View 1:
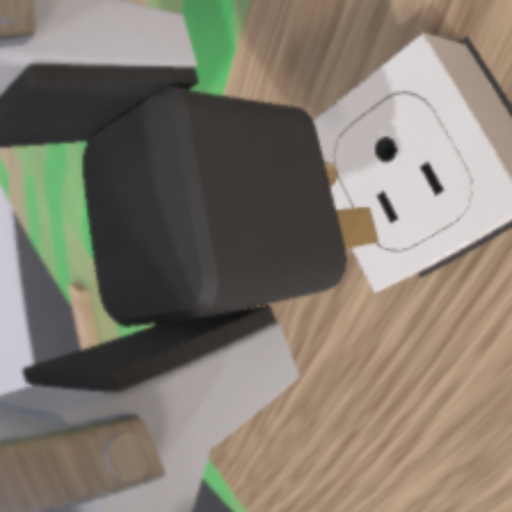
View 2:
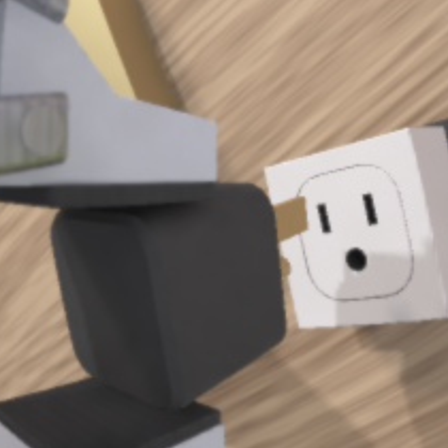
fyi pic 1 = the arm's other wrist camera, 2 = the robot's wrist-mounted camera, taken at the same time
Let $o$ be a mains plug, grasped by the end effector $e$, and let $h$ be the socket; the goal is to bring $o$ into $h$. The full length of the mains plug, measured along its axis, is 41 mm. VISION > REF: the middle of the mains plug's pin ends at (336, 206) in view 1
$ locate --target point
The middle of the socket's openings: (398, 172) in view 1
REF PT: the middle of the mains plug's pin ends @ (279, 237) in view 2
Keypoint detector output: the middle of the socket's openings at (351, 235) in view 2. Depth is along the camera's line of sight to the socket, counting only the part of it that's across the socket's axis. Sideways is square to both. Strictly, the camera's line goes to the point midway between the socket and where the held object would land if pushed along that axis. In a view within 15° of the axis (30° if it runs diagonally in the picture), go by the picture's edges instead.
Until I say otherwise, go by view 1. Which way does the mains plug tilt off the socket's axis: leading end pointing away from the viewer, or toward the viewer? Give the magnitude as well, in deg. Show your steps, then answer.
If it were straight, the mains plug would be seen about 36° from end-on
It's seen about 37° from end-on
Its rear end leans 37 - 36 = 1° away from the viewer, so its leading end points toward the viewer
Answer: 1° toward

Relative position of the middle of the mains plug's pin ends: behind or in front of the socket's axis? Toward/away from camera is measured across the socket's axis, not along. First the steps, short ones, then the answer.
View 1: leading end at (336, 206), socket at (398, 172)
View 2: leading end at (279, 237), socket at (351, 235)
Let g be the gap along the axis, d the offset away from view 1's camera, and s the offset downward in view 1
s ≈ 4.3 mm
In view 1 it looks 11.6 mm out along the axis: 0.49 g + 0.87 d - 0.03 s = 11.6
In view 2 it looks 13.0 mm out along the axis: 0.51 g - 0.75 d - 0.43 s = 13.0
Solving: g = 26.8 mm, d = -1.6 mm
Answer: In front

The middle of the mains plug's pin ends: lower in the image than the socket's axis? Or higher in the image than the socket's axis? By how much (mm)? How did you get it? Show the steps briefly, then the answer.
Leading end at (336, 206), socket at (398, 172)
Gap along the axis ≈ 26.7 mm
Pushed straight in, it lands at (408, 191)
Its miss has a component of 19.9 px toward the bottom of the picture
Scale that way ≈ 4.6 px/mm
Offset = 19.9 / 4.6 = 4.3 mm
Answer: 4.3 mm lower

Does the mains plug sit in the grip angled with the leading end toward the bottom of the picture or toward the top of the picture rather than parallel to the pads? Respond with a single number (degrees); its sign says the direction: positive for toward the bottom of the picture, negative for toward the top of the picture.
9

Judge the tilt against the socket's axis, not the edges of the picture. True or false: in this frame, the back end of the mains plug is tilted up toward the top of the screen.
True

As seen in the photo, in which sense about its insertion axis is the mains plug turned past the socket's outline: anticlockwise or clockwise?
clockwise
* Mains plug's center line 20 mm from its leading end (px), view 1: (254, 211)
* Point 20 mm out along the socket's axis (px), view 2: (304, 253)
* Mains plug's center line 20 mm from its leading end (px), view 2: (208, 267)
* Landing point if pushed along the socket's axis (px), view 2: (346, 216)

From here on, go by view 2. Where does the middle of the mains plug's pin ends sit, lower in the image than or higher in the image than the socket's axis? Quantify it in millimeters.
4.6 mm higher

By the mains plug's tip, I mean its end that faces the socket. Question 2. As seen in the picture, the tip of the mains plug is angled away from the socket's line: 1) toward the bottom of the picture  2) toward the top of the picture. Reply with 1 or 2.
2
